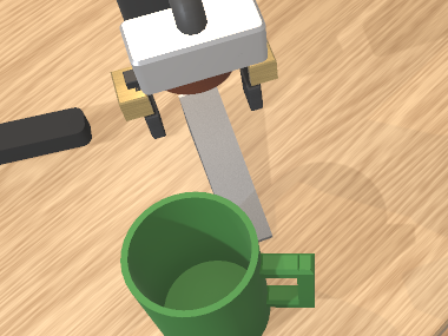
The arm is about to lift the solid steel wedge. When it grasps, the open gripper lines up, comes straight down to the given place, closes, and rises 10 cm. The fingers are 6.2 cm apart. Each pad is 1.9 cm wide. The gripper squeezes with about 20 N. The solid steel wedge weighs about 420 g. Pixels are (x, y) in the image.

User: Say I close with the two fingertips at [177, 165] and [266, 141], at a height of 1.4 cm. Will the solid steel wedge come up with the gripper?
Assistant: Yes
